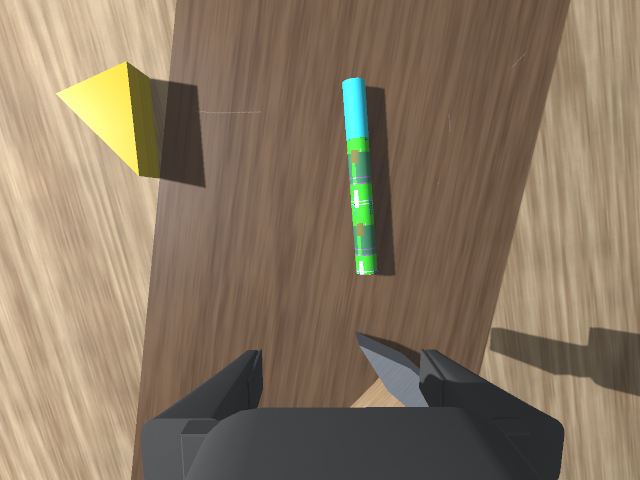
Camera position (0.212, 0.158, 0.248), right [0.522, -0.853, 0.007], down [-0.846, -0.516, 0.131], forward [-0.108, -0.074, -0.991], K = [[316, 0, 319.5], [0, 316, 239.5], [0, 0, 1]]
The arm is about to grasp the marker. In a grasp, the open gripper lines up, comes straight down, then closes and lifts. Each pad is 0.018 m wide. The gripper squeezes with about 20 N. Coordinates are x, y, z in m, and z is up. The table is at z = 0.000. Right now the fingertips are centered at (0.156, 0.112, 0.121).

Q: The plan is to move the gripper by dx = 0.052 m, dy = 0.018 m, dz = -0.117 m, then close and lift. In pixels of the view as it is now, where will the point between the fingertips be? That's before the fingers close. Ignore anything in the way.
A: (345, 221)

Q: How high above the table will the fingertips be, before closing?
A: 0.004 m

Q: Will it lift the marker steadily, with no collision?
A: Yes.

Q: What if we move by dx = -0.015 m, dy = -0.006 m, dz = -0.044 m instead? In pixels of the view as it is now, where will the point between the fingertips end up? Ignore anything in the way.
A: (330, 353)

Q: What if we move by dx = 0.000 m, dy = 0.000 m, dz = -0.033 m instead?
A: (336, 335)
